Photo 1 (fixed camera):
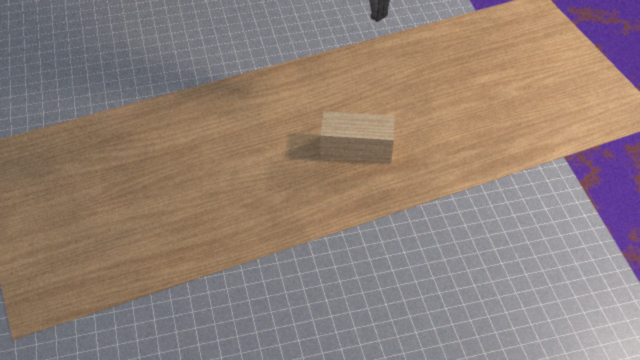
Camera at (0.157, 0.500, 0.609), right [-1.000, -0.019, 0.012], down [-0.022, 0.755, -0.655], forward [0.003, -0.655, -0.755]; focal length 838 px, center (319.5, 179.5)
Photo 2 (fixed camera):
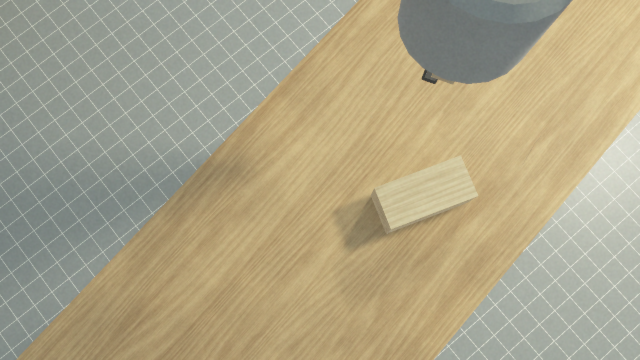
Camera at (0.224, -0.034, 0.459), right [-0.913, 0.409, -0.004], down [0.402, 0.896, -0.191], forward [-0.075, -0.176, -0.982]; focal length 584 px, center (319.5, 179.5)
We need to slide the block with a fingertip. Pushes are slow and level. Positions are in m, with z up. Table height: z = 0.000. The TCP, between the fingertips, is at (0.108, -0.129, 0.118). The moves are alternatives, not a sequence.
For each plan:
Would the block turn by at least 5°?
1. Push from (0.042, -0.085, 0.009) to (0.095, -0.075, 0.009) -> No.
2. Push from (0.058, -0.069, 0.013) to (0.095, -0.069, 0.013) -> No.
